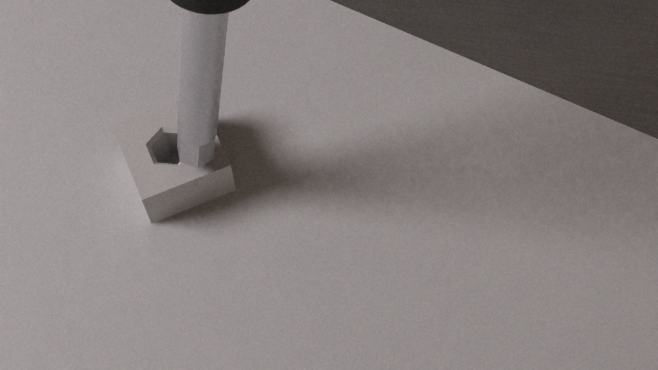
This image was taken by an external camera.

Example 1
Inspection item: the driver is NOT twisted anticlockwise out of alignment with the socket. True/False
True

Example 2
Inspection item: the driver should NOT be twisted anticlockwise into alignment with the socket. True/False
False

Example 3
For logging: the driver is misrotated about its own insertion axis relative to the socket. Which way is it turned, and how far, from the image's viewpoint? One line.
clockwise 13 degrees

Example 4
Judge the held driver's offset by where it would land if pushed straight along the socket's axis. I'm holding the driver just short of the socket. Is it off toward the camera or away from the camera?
It's off toward the camera.

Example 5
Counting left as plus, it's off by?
-5.5 mm

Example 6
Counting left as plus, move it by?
5.5 mm

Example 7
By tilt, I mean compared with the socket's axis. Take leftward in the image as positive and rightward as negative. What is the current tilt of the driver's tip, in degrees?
12°

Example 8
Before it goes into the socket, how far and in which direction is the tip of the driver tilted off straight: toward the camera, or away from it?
3° toward the camera
